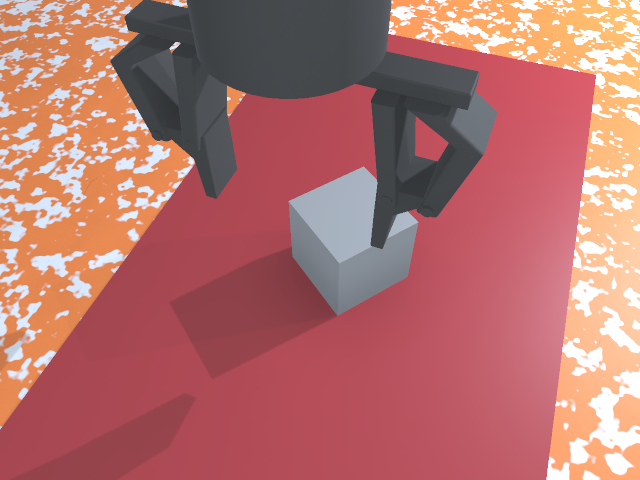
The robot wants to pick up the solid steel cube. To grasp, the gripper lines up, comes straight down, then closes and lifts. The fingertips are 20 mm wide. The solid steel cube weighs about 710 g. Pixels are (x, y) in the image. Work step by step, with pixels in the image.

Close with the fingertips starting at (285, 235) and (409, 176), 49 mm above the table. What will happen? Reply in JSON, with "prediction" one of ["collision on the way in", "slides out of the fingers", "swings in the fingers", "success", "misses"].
Way in: clear.
Between the pads: nothing. They close 4 mm short of it.
Answer: {"prediction": "misses"}
